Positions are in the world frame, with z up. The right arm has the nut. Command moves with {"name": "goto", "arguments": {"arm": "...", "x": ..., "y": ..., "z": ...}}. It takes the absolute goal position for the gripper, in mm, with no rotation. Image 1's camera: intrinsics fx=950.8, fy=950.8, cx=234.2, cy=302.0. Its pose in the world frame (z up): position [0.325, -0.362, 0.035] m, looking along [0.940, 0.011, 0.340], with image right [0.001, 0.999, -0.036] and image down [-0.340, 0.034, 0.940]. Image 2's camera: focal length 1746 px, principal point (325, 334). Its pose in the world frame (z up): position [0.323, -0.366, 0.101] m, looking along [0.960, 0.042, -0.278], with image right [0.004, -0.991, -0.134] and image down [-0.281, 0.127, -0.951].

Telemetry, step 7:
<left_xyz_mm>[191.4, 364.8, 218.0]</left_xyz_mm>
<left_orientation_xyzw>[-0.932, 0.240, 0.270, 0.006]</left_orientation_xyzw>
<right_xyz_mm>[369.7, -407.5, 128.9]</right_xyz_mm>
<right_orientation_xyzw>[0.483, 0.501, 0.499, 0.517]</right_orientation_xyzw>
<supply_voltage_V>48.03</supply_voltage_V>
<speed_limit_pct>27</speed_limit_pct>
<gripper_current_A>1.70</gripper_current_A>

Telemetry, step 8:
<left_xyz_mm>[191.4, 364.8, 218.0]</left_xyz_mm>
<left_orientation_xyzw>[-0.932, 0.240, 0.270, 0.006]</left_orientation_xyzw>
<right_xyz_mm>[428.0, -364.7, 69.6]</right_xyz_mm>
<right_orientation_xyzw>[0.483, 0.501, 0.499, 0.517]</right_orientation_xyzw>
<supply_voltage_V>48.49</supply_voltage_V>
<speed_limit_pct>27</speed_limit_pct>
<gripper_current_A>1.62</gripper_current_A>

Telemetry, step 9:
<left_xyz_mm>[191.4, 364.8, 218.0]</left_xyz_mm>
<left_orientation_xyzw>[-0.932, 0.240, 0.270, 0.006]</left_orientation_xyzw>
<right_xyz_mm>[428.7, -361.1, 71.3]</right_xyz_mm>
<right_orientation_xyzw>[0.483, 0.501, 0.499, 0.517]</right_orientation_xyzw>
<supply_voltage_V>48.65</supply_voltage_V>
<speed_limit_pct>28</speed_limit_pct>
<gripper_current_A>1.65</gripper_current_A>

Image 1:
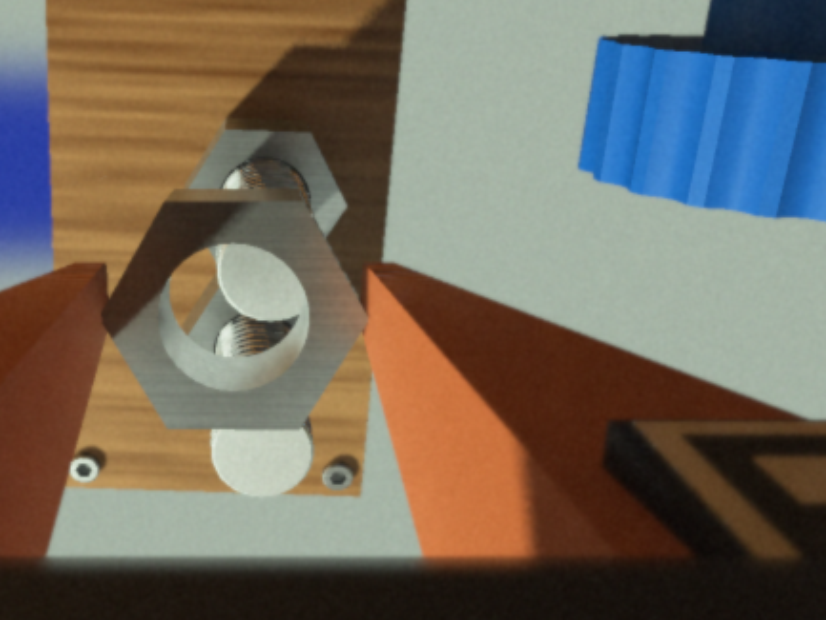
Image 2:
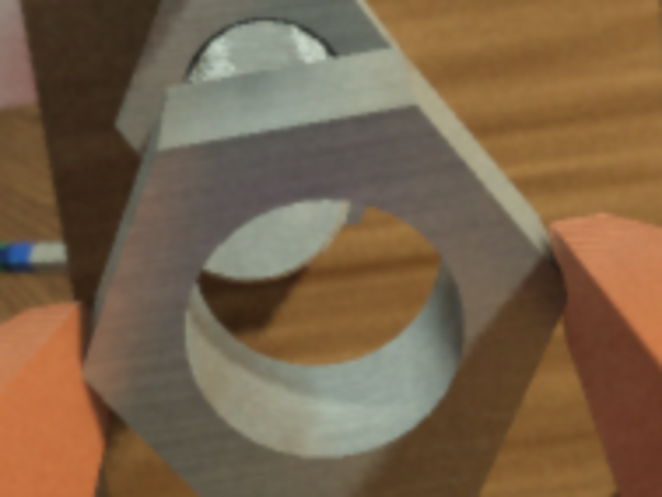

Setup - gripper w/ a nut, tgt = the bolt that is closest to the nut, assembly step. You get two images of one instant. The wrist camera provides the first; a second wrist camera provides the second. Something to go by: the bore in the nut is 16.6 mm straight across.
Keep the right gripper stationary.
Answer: {"name": "goto", "arguments": {"arm": "right", "x": 428.7, "y": -361.1, "z": 71.3}}
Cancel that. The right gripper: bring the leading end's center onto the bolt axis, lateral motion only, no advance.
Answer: {"name": "goto", "arguments": {"arm": "right", "x": 428.7, "y": -356.0, "z": 73.4}}
